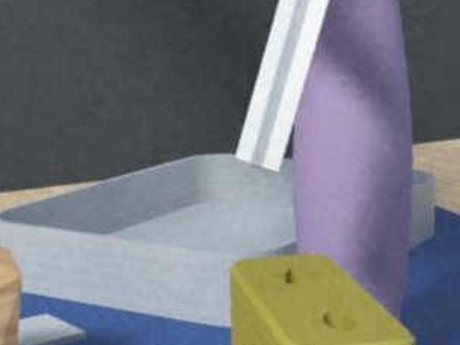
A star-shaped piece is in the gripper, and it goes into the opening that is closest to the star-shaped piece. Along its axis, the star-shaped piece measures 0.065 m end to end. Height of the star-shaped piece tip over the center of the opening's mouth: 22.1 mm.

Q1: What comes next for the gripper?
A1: Tilt the star-shaped piece's tail end 17° left and 4° towards the camera, pivoting on its lower end. Move the star-shaped piece 7.3 mm right and 0.5 mm towards the camera. Then guide it straight in.
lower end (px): (258, 166)
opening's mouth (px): (298, 275)
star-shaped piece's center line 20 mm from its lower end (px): (287, 67)
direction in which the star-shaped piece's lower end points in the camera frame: [-0.28, 0.95, 0.17]
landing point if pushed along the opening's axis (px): (261, 275)
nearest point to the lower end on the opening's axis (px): (296, 166)
